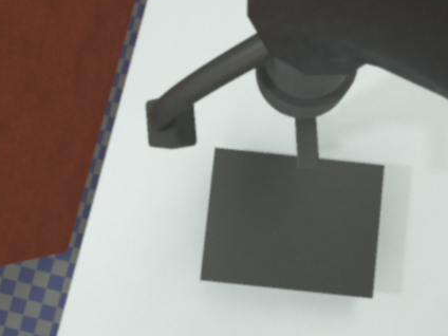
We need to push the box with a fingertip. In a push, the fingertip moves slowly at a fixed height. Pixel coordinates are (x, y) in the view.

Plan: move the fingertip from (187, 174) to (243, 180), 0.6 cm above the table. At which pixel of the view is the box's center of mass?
(291, 221)

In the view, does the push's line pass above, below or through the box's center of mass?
Above it

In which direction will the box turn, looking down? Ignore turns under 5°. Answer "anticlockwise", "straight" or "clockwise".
clockwise
